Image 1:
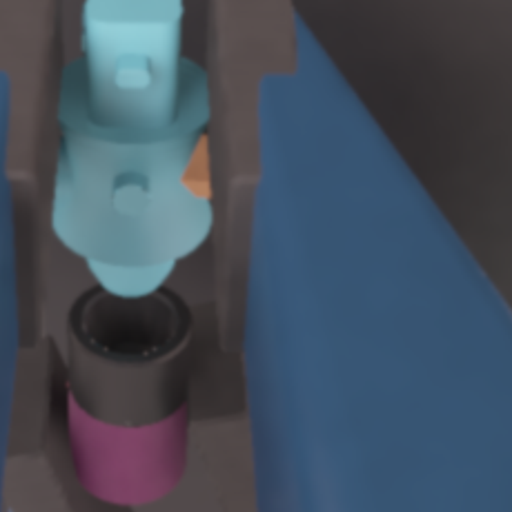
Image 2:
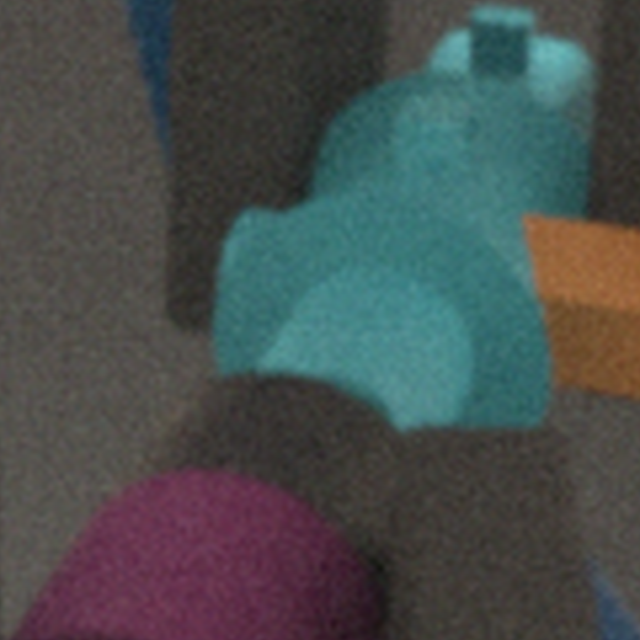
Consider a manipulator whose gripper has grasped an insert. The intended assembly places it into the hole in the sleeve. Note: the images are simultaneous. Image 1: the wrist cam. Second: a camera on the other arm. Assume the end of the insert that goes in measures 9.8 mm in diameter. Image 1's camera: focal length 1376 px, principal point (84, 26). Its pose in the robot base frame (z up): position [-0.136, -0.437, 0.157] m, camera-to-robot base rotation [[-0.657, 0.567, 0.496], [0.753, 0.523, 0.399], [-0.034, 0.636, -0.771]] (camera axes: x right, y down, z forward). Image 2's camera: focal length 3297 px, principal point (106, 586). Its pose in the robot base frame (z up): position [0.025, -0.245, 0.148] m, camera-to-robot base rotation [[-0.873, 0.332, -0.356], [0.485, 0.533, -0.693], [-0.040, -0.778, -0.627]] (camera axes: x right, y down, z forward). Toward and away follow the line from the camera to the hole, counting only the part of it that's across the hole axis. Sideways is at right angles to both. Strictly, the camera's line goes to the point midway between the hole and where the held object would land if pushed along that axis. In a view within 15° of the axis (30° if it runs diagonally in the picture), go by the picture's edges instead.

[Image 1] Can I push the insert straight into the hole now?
Yes. It's lined up and straight, so guide it straight in.
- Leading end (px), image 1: (130, 274)
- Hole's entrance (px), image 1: (130, 319)
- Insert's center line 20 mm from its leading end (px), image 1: (132, 135)
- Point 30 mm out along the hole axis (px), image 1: (132, 113)
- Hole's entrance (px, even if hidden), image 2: (289, 507)
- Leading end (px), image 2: (330, 438)
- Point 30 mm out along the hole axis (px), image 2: (446, 243)
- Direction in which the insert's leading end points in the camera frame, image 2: [-0.33, 0.50, -0.80]
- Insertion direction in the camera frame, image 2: [-0.33, 0.50, -0.80]
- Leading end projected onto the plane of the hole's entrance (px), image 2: (289, 507)
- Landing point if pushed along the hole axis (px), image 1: (130, 319)

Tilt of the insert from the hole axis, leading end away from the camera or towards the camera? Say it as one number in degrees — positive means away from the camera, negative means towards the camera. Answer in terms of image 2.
0.0
